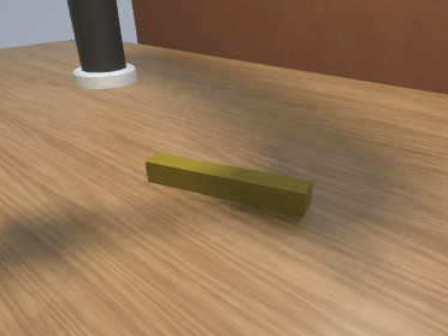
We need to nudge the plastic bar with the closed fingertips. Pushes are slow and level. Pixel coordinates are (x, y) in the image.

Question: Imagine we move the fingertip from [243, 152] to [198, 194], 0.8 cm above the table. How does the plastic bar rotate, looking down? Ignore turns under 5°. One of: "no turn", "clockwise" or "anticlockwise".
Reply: anticlockwise
